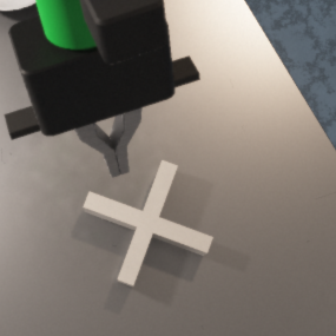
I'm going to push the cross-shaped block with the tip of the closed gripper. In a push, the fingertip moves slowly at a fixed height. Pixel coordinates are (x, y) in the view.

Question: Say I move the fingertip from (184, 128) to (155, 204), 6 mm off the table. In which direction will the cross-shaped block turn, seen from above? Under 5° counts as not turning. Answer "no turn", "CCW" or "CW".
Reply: no turn

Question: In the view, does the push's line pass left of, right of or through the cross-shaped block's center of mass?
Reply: Through it

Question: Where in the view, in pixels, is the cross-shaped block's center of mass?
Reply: (147, 224)

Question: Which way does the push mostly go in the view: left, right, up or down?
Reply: down
